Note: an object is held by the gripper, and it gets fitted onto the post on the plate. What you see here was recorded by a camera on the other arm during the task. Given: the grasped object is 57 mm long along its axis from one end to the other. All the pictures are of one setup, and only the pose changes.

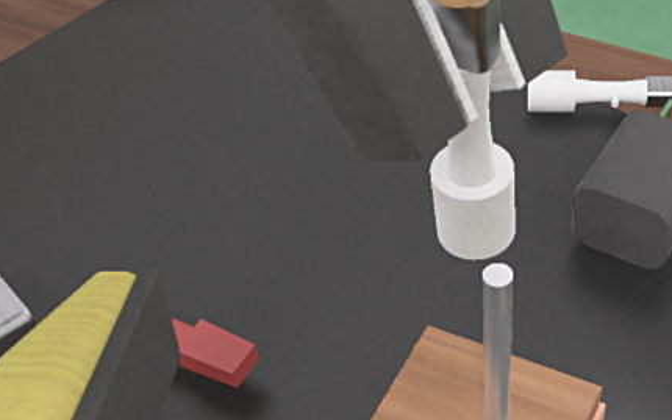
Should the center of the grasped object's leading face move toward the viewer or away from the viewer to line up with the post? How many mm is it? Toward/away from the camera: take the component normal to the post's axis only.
0 mm
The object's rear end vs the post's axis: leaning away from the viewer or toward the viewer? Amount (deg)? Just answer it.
toward, 2°
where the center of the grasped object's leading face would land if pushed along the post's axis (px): (477, 272)

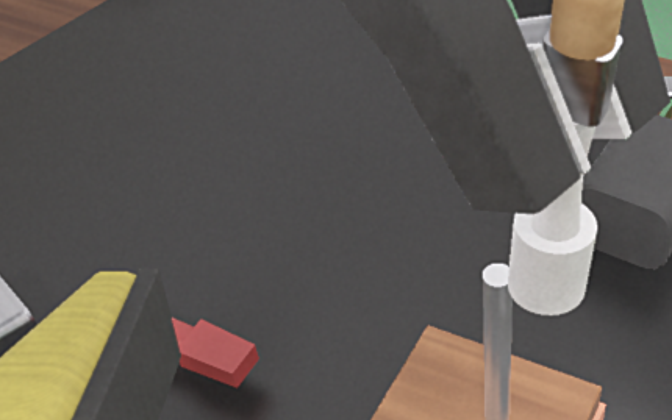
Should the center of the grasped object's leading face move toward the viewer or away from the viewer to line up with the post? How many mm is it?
away, 7 mm
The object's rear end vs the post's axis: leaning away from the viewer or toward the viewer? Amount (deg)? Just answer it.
away, 3°
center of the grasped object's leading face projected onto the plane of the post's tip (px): (545, 307)

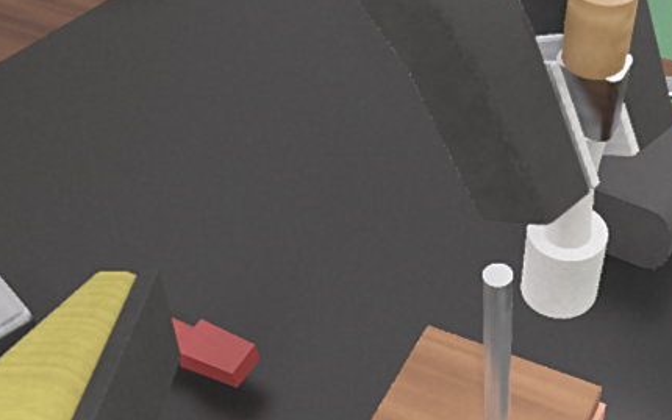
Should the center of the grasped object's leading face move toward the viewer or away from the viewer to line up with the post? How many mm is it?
away, 3 mm
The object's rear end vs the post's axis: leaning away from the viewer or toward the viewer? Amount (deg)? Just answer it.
away, 1°
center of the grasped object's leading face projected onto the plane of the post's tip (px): (558, 293)

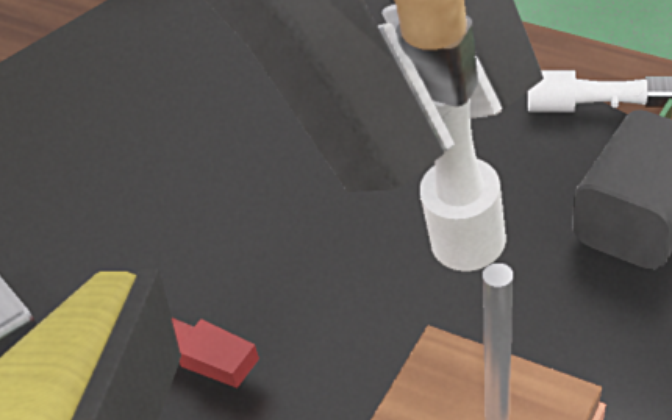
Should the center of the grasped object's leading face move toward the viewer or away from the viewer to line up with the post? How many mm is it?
toward, 4 mm
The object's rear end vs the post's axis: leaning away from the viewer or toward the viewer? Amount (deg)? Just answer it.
toward, 5°
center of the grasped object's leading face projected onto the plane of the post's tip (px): (469, 259)

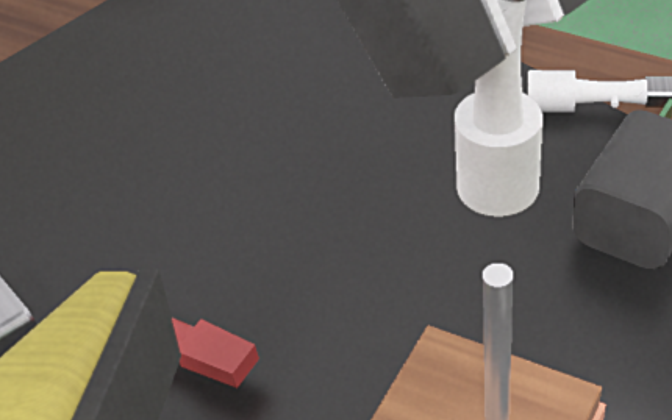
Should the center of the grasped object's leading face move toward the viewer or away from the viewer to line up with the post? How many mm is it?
0 mm
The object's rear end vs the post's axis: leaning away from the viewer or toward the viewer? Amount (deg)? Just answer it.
0°
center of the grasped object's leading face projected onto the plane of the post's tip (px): (497, 274)

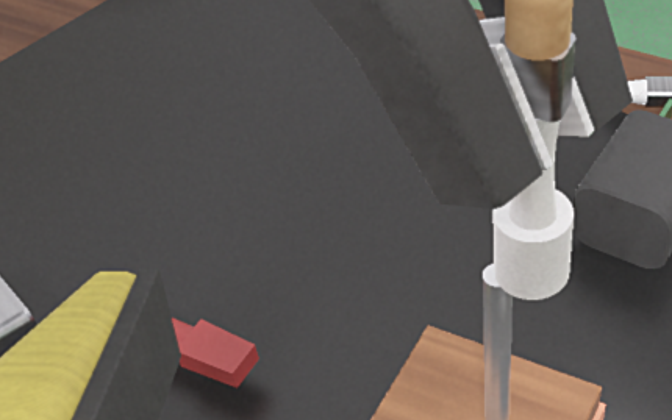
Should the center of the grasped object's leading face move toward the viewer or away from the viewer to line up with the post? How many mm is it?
away, 1 mm
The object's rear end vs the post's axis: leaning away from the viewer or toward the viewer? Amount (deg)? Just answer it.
0°
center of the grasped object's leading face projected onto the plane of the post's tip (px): (531, 280)

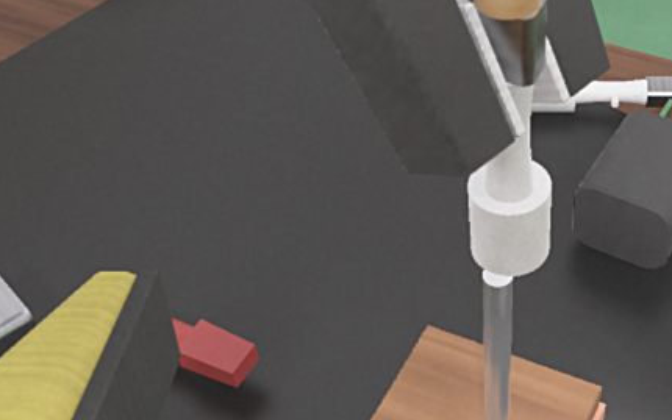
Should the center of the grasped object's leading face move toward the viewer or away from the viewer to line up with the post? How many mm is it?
away, 2 mm
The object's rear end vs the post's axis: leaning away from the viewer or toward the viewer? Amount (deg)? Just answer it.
0°
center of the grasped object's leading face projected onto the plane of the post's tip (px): (509, 283)

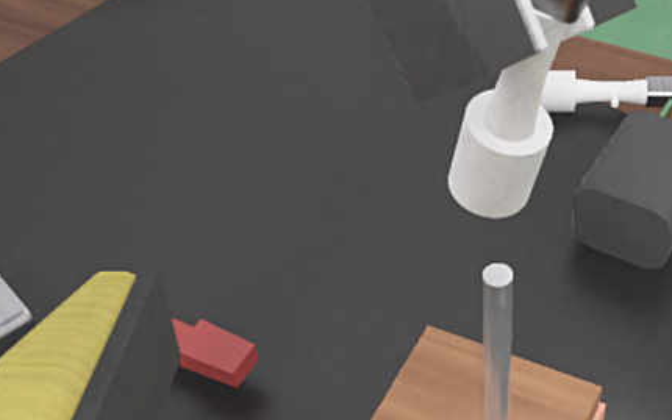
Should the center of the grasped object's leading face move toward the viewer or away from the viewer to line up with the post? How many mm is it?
away, 1 mm
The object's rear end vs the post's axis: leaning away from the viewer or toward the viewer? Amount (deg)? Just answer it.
toward, 5°
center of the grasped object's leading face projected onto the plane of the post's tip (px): (489, 279)
